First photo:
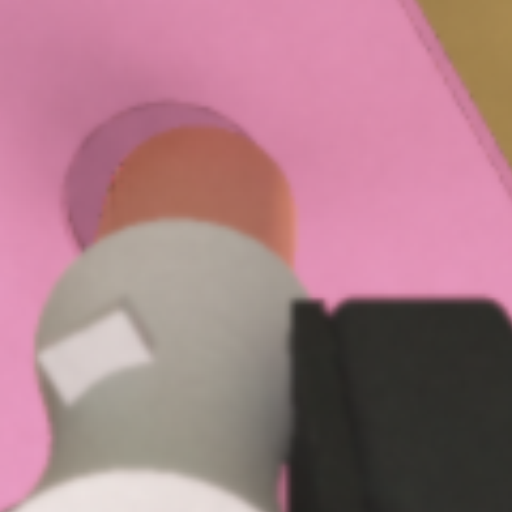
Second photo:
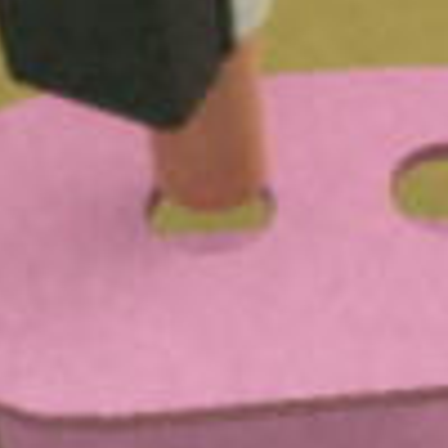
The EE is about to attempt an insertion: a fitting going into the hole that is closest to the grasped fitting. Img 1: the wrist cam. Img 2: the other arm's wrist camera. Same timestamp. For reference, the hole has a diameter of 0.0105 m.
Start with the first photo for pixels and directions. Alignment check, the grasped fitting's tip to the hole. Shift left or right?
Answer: Left

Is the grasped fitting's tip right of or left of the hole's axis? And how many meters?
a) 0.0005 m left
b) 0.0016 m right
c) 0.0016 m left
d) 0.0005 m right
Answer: b
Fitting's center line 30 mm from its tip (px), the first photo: (167, 445)
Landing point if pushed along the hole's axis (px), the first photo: (198, 199)
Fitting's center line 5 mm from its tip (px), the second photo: (207, 131)
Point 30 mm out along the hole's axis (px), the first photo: (177, 429)

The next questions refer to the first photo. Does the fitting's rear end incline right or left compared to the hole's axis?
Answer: Left

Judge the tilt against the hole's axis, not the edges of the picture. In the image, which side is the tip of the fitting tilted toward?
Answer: Right
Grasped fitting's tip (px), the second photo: (213, 170)
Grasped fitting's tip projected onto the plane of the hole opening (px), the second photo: (215, 192)
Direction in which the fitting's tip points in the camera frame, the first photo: [0.05, -0.33, 0.94]
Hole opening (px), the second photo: (210, 206)
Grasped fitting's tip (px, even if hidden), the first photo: (200, 215)

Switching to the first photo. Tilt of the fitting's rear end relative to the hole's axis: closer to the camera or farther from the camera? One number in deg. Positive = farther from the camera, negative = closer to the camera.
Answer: 0
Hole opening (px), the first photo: (168, 205)
